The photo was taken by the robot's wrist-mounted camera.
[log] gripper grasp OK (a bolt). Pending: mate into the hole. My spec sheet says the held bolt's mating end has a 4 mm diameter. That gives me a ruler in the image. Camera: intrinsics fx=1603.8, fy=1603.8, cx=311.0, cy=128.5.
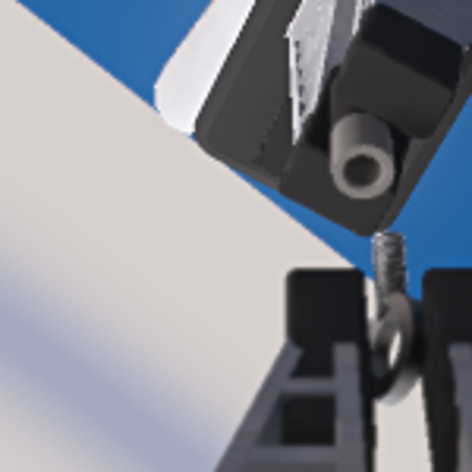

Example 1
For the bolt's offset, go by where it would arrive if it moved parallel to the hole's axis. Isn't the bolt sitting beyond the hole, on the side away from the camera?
No
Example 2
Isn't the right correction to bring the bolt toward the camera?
No
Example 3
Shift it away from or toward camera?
Away
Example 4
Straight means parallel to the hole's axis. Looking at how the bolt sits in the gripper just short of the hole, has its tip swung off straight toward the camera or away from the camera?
Its tip has swung 21° toward the camera.
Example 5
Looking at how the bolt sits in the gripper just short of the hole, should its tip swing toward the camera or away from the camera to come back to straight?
Its tip should swing 21° away from the camera.
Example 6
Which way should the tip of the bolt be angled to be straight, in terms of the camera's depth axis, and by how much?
Away from the camera, 21°
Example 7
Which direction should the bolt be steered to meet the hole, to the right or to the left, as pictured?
It should be steered to the left.
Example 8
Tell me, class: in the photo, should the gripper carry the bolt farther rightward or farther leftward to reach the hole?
It should carry it farther leftward.
